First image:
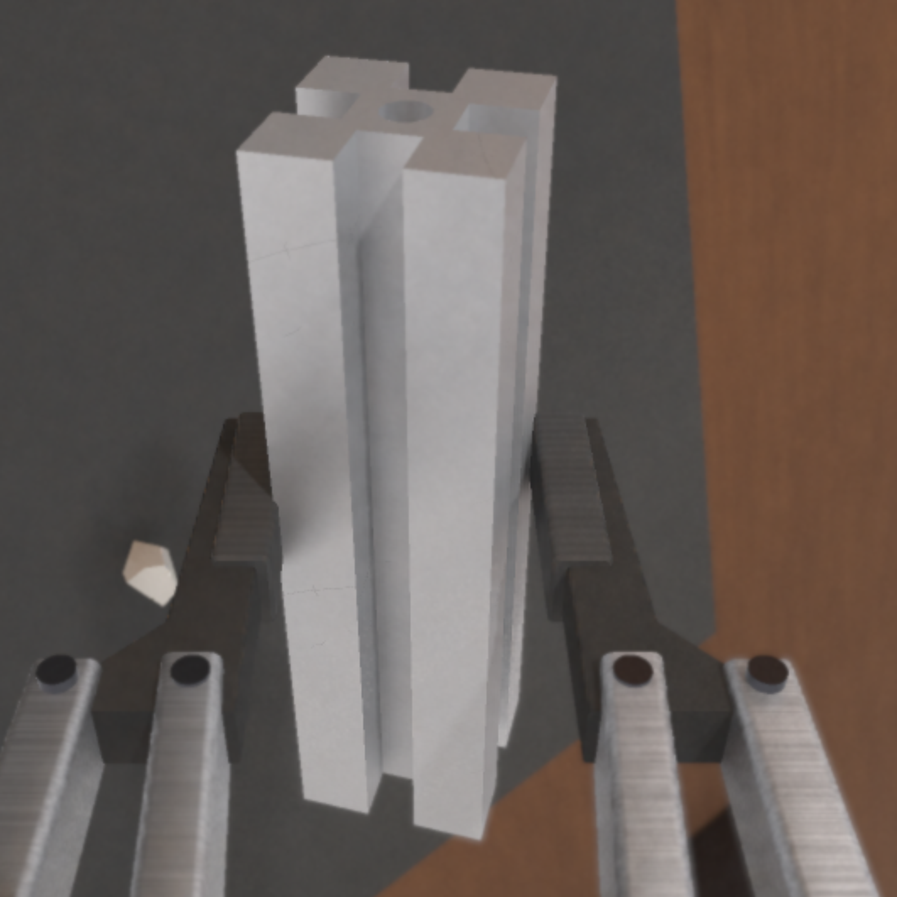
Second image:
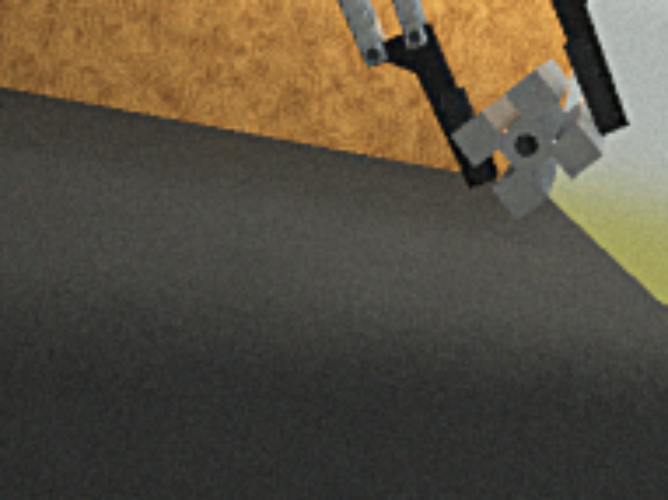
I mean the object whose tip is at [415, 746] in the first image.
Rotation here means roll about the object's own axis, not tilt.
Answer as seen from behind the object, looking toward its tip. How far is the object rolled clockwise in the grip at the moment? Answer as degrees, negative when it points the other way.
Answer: +16
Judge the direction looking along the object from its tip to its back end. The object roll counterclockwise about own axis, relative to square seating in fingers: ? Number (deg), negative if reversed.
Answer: +16
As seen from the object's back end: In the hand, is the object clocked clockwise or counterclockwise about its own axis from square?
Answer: clockwise
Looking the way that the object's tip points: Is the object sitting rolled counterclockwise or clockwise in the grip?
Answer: clockwise
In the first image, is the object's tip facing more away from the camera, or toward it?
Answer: away
